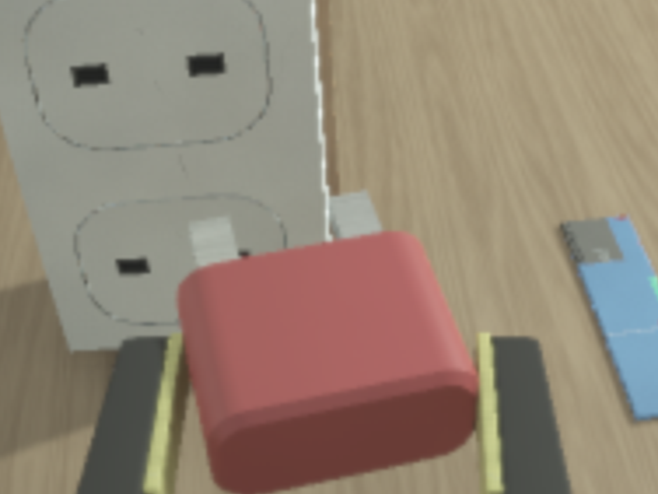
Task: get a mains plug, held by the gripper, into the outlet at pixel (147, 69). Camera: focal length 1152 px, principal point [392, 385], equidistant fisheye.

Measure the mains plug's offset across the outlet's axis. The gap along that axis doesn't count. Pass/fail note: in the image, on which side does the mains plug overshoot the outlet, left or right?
Right
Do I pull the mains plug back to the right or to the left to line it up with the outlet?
left
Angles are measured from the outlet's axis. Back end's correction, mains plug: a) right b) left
b
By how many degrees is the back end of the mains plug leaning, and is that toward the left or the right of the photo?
11.2°, toward the right.
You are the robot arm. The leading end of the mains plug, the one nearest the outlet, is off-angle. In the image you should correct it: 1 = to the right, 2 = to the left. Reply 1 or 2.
1
